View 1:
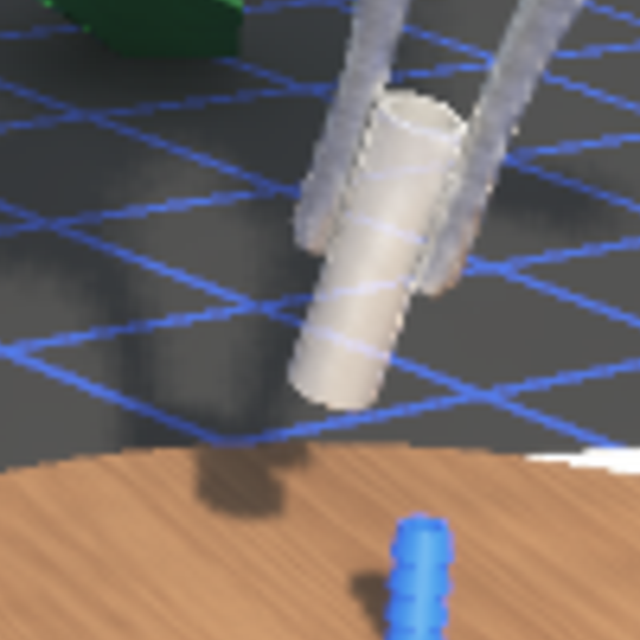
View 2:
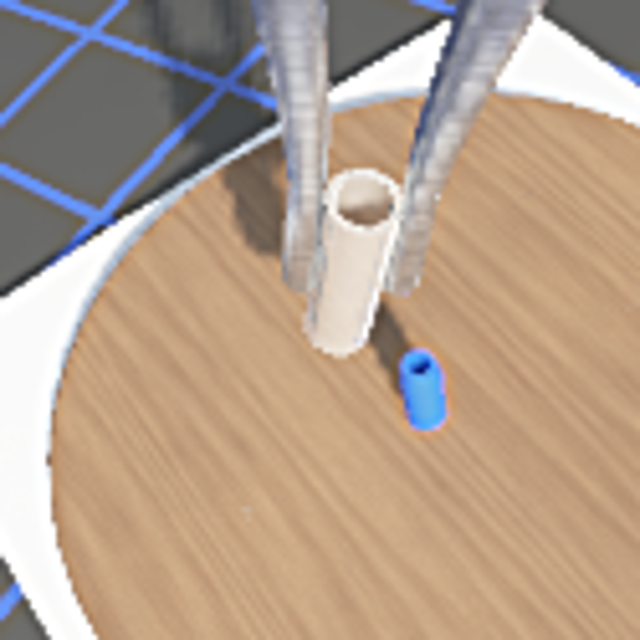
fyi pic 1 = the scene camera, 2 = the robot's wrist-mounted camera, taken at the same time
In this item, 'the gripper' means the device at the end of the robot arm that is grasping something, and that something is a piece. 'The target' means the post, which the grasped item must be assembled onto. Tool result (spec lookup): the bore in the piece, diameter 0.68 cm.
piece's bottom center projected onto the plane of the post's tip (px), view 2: (349, 377)
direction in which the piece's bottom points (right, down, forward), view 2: [0.00, 0.36, 0.93]
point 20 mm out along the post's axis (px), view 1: (439, 333)
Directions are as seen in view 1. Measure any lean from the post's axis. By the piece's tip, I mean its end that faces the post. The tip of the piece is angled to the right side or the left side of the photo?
It is angled to the left side.
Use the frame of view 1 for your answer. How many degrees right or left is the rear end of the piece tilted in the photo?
12.7° right.
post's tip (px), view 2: (419, 365)
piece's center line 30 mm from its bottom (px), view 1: (419, 126)
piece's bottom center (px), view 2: (336, 326)
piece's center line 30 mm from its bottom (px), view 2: (363, 207)
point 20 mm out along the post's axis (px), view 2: (405, 283)
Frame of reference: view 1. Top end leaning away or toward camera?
toward
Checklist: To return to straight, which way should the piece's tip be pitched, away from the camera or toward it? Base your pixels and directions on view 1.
The tip should be pitched 10.0° toward the camera.
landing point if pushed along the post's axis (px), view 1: (321, 514)
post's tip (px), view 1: (424, 524)
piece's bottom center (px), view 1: (330, 389)
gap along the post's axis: 13.1 mm
